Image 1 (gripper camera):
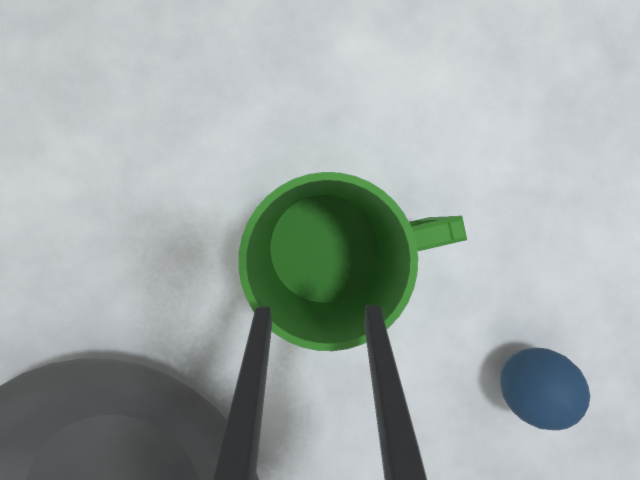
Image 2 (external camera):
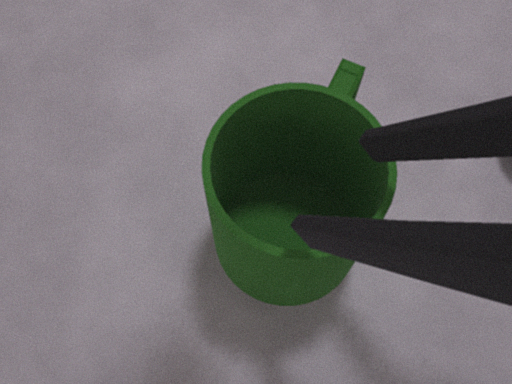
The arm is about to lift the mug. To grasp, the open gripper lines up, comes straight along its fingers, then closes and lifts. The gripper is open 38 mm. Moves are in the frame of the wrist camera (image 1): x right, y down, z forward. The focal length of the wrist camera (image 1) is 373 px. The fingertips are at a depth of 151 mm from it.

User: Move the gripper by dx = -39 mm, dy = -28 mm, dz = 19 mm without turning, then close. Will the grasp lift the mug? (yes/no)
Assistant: yes
